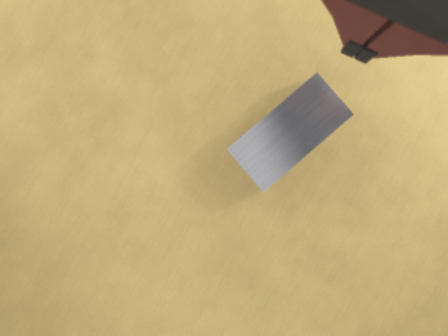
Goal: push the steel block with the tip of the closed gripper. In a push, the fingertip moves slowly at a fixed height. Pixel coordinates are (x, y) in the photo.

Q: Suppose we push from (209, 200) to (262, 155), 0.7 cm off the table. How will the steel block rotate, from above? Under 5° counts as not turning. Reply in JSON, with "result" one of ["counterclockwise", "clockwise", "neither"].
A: {"result": "neither"}
